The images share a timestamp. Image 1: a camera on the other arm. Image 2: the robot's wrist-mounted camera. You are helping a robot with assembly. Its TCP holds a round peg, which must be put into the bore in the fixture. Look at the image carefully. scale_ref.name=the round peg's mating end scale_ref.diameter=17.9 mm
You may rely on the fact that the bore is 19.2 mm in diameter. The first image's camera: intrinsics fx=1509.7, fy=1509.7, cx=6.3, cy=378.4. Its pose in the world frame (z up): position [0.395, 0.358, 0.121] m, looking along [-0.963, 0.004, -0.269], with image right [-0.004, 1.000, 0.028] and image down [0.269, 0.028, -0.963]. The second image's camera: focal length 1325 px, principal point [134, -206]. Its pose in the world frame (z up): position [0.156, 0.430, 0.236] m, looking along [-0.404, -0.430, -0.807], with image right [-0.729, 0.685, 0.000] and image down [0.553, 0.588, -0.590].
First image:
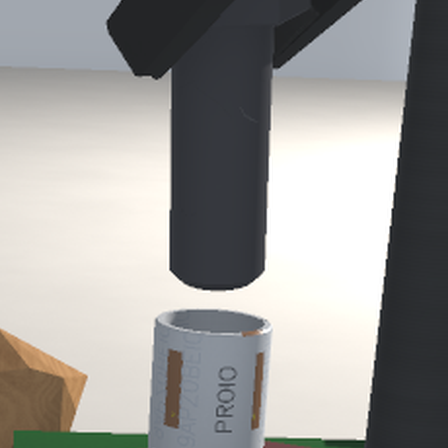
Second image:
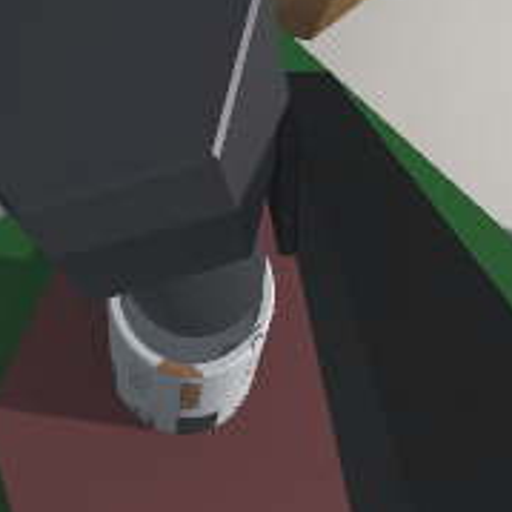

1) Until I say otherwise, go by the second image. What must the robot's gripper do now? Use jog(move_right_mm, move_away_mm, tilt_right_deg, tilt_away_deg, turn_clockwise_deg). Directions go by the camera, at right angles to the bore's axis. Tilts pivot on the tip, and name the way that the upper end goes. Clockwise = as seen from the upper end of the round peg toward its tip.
jog(-0.5, -0.4, 8, 5, 0)

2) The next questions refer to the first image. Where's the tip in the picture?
[216, 277]

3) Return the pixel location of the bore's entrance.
[213, 320]

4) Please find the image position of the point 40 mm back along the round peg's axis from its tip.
[221, 67]

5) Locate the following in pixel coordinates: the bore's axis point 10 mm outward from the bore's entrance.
[216, 269]

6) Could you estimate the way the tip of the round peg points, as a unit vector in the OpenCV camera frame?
[0.04, 0.91, 0.41]

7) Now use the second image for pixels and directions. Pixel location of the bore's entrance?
[190, 287]

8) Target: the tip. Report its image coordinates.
[197, 266]

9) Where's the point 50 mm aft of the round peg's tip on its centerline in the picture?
[136, 142]

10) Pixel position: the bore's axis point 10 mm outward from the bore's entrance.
[193, 264]

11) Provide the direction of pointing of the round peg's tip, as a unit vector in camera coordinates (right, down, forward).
[0.16, 0.53, 0.83]

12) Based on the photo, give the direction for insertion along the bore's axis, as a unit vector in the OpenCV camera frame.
[0.00, 0.59, 0.81]

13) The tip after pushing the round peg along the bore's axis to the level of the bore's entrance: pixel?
[194, 284]

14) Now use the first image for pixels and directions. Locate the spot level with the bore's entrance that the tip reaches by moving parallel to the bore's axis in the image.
[213, 320]
